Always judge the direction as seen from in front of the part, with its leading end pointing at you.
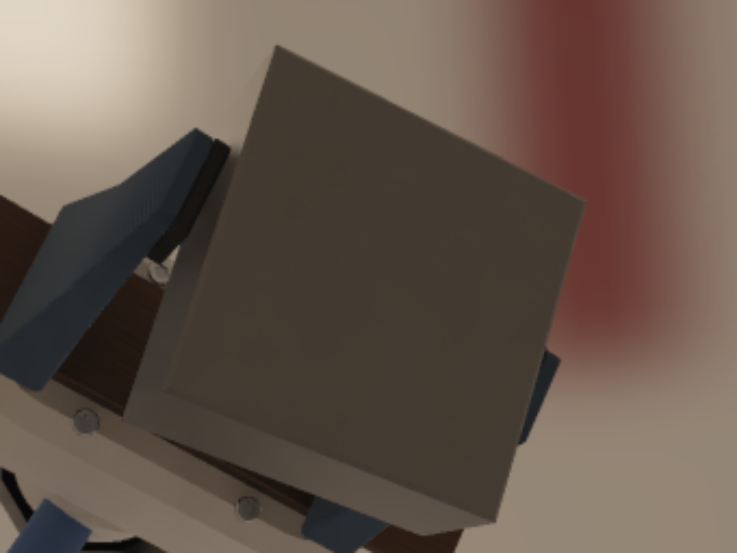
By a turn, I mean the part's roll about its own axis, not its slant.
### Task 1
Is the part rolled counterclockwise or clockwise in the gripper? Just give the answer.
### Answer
counterclockwise
